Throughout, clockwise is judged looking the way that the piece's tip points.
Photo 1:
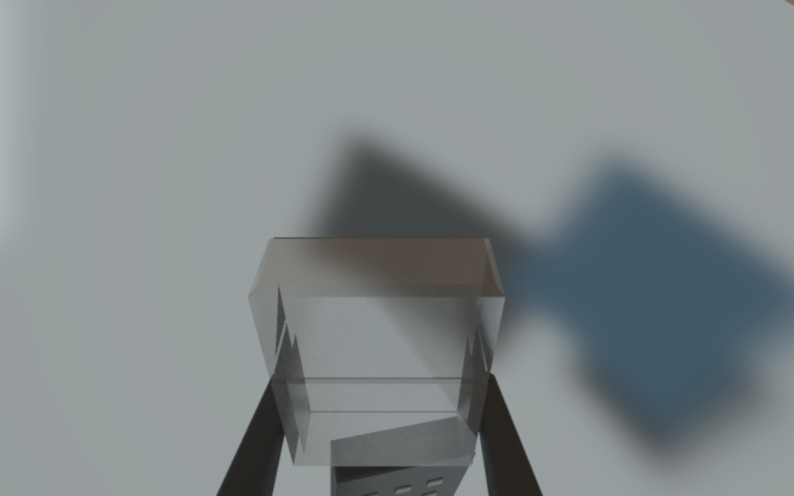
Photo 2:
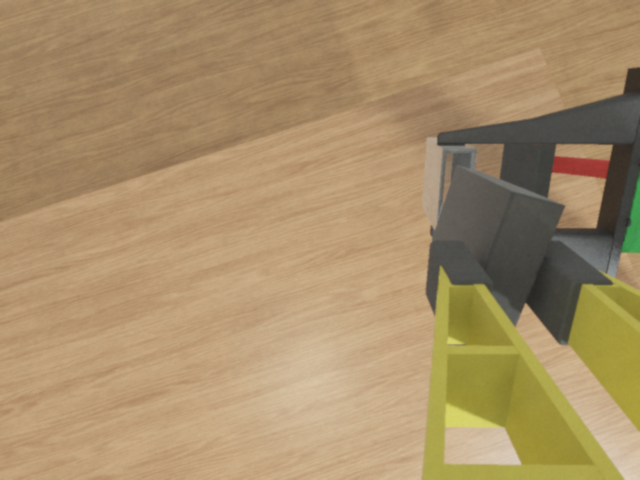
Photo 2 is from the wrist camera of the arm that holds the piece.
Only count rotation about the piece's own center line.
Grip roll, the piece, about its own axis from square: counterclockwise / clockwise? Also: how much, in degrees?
Clockwise, 14.9 deg
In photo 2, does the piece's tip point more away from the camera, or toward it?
Away
